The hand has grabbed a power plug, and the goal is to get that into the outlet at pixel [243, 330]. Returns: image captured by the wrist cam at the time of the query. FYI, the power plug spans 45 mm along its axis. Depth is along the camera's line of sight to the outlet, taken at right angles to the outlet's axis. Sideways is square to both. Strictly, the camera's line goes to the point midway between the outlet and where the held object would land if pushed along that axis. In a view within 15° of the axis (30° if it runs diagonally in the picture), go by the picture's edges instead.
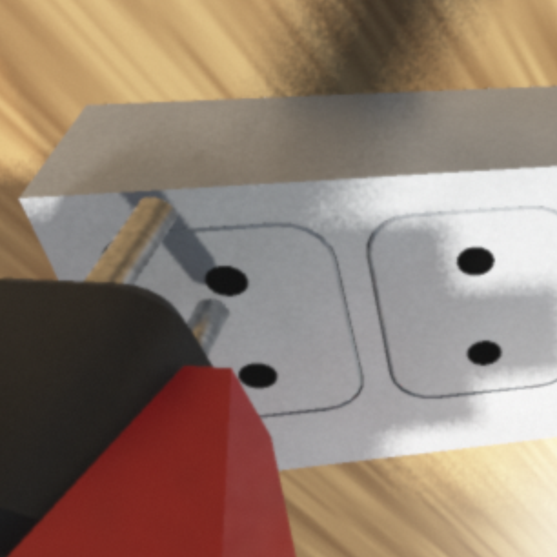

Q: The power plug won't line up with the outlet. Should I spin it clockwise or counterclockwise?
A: Spin it 3° clockwise.

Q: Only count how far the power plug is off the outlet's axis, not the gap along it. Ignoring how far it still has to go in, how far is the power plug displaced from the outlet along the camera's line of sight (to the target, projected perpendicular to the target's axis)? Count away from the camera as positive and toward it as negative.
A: -14 mm

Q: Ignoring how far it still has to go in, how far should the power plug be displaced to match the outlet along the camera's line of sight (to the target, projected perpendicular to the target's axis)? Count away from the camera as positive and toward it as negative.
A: +14 mm

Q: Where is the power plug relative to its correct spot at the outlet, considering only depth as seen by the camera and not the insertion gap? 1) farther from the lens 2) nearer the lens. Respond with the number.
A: 2

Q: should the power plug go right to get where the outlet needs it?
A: yes

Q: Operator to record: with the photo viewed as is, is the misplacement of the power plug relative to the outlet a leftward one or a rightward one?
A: Leftward

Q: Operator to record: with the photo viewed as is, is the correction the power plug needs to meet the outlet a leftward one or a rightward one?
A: Rightward

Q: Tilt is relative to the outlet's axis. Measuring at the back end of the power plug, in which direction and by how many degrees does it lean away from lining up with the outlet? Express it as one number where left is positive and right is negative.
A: +8°

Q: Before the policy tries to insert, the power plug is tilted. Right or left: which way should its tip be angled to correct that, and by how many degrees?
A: Left, 8 degrees

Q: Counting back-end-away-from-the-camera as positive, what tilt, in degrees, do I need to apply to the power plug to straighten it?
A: -14 degrees

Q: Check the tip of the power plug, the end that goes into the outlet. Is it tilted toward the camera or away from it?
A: Toward the camera

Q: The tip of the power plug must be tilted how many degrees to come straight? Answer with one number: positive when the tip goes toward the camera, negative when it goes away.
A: -14°
